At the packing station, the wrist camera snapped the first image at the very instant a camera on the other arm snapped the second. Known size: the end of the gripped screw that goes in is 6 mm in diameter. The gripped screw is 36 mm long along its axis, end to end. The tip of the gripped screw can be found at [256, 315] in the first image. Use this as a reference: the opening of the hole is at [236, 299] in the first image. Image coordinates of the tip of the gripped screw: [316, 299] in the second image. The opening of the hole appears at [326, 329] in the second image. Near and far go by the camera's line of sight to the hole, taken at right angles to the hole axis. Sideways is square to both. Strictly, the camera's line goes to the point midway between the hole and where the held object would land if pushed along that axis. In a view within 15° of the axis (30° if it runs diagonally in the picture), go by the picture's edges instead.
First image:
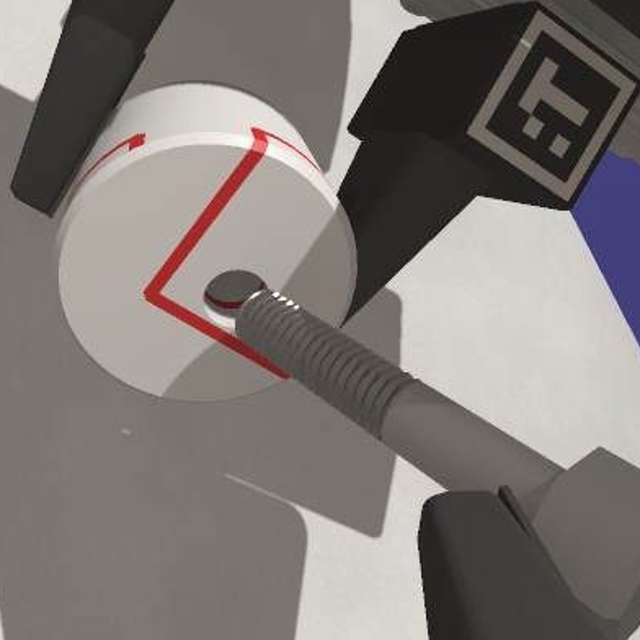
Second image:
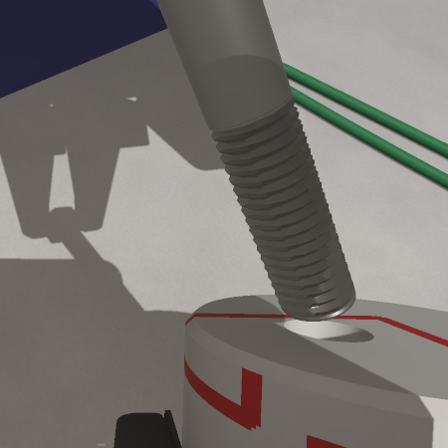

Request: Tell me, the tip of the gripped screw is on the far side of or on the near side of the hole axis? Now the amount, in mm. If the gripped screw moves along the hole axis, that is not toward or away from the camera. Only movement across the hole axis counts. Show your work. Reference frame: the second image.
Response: The second image: tip at [316, 299], hole at [326, 329]
The first image: tip at [256, 315], hole at [236, 299]
Let g be the gap along the axis, d the offset away from the second image's camera, and s the offset to the right in the second image
s ≈ -0.8 mm
In the second image it looks 2.4 mm out along the axis: 0.97 g + 0.24 d = 2.4
In the first image it looks 1.6 mm across the axis (right is positive): -0.97 d - 0.26 s = 1.6
Solving: g = 2.8 mm, d = -1.4 mm
So: 1.4 mm to the near side

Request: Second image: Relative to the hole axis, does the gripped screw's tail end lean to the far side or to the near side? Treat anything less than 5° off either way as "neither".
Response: Near side

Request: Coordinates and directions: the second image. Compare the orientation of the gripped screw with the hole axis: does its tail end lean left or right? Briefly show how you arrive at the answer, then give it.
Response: Tip at [316, 299]
20 mm back along its center line: [237, 82]
If it were straight, that would be at [327, 60]
The difference has a component of 76.9 px left
At about 14.87 px/mm, that's 76.9 / 14.87 = 5.2 mm
Its tail end leans asin(5.2 / 20) = 15° that way, so its tip points right
So: Left

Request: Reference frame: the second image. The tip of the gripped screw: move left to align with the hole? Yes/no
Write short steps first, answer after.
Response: Tip at [316, 299], hole at [326, 329]
Gap along the axis ≈ 2.9 mm
Pushed straight in, it lands at [315, 332]
Its miss has a component of 11.4 px left
Scale that way ≈ 13.56 px/mm
Offset = 11.4 / 13.56 = 0.8 mm
So: No
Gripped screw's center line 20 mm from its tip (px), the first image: [429, 430]
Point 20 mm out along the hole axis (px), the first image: [261, 434]
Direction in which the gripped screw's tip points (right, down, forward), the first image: [-0.58, -0.33, 0.75]
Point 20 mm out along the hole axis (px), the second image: [337, 98]
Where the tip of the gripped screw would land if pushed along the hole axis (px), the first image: [253, 300]

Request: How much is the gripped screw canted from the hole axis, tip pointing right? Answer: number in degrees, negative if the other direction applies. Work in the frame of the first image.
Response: -33

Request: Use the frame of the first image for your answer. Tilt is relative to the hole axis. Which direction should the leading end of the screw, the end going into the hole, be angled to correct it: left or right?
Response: right
